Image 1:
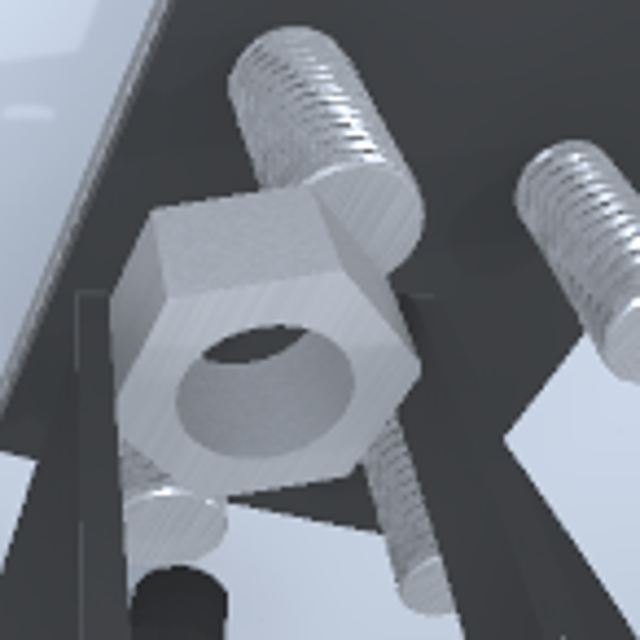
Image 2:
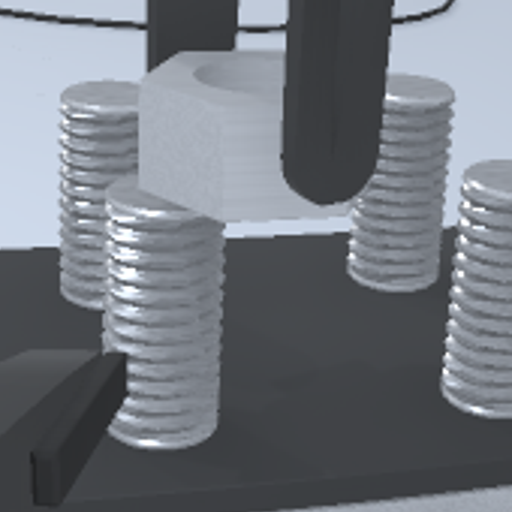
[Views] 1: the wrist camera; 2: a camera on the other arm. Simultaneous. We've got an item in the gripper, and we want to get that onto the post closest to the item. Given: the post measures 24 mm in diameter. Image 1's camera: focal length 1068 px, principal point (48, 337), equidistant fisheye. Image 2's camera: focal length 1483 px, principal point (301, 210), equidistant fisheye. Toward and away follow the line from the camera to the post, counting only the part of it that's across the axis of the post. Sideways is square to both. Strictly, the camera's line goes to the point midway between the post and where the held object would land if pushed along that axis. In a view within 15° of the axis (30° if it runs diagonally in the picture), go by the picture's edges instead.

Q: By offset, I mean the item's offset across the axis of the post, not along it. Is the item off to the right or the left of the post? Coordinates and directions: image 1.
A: It's off to the left.
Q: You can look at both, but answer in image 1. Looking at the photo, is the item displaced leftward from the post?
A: Yes
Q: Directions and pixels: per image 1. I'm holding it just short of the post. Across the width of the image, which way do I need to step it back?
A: To the right.
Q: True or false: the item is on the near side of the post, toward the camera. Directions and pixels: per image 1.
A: False
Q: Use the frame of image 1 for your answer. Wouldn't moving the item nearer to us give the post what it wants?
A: Yes
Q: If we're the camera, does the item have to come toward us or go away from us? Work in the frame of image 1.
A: toward us
